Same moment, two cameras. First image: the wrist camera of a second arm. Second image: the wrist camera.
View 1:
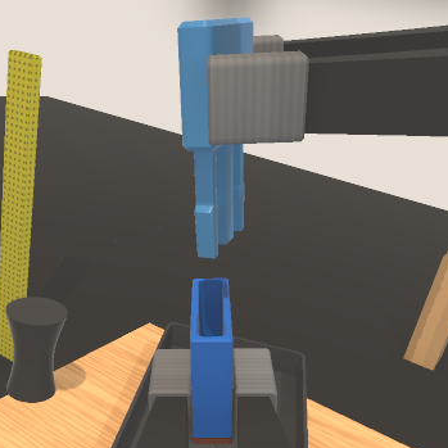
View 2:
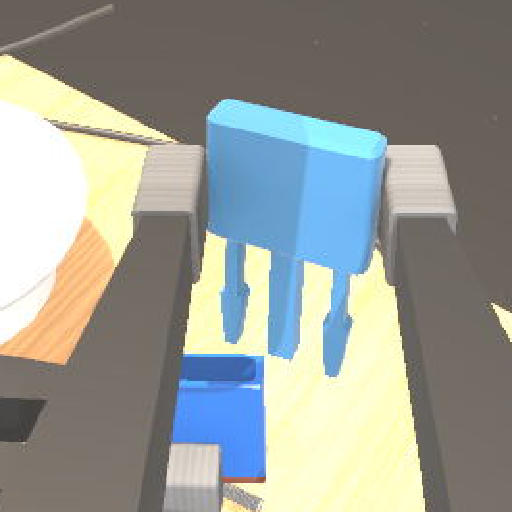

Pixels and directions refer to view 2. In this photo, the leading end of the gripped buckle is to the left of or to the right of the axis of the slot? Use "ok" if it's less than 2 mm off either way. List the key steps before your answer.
Tip at (283, 351), slot at (188, 368)
Gap along the axis ≈ 7.2 mm
Pushed straight in, it lands at (283, 381)
Its miss has a component of 94.0 px to the right
Scale that way ≈ 5.61 px/mm
Offset = 94.0 / 5.61 = 16.8 mm
=> right

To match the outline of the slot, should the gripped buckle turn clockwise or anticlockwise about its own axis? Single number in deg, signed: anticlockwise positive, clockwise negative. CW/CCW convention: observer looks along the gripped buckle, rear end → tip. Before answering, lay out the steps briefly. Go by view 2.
Across its tip, its midline runs from (228, 333) to (340, 370)
Matched to the slot, that would run from (223, 348) to (342, 354)
So it's rolled about 20° clockwise
=> 20

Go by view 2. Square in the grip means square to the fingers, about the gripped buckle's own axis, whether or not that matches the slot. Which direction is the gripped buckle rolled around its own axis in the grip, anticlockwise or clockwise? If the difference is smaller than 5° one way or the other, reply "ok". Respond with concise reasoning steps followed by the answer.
Across its tip, its midline runs from (228, 333) to (340, 370)
Square in the fingers, that would run from (223, 348) to (342, 354)
So it's rolled about 20° clockwise
=> clockwise

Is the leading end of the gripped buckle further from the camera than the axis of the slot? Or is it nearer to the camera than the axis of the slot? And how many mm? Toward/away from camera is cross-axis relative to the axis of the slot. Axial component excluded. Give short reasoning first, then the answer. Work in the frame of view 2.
View 2: tip at (283, 351), slot at (188, 368)
View 1: tip at (221, 241), slot at (210, 305)
Let g be the gap along the axis, d the offset away from view 2's camera, and s the offset to the right in view 2
s ≈ 16.8 mm
In view 2 it looks 1.1 mm out along the axis: 0.69 g + 0.72 d - 0.05 s = 1.1
In view 1 it looks 2.7 mm across the axis (right is positive): -1.0 d - 0.09 s = 2.7
Solving: g = 7.2 mm, d = -4.2 mm
=> nearer, 4.2 mm

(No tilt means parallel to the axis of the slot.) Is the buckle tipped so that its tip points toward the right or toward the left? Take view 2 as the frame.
Its tip points toward the left.

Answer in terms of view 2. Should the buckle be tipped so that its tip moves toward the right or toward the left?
Its tip should move toward the right.

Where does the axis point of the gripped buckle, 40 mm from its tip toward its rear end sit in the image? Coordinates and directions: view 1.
(218, 50)

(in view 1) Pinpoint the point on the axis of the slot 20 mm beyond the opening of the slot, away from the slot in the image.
(209, 214)

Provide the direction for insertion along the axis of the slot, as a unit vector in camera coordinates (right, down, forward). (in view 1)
[0.05, 0.88, 0.48]

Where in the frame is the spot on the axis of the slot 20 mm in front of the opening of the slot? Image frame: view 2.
(181, 282)

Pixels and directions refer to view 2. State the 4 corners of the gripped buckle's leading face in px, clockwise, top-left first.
(233, 326), (343, 362), (336, 378), (223, 341)

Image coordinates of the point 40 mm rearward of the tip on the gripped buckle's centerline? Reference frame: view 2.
(293, 155)

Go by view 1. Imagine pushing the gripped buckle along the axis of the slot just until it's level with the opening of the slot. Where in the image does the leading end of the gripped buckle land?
(222, 270)
